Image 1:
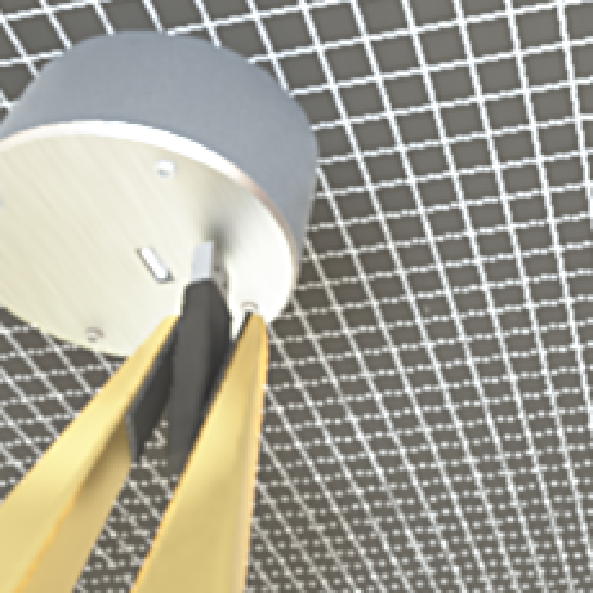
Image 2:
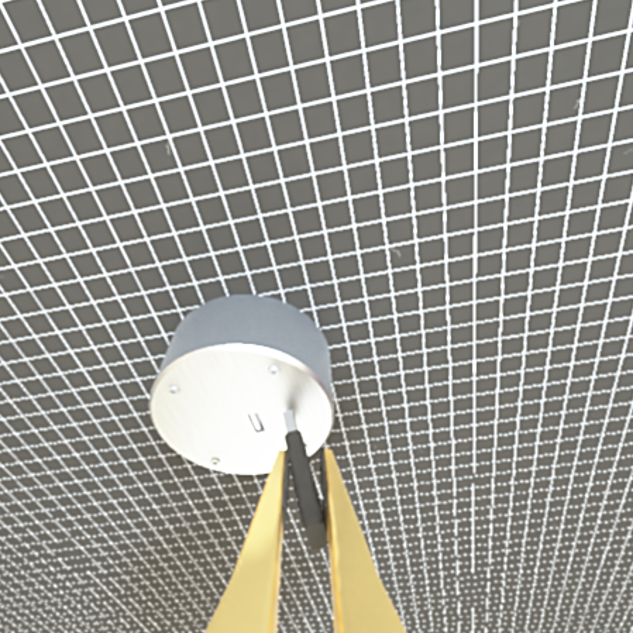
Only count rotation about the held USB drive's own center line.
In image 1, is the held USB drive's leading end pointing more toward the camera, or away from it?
away
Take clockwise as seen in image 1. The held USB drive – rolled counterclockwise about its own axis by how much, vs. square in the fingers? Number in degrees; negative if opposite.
12
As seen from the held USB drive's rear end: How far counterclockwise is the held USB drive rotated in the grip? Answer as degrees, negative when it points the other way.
12
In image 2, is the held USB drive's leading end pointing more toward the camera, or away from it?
away
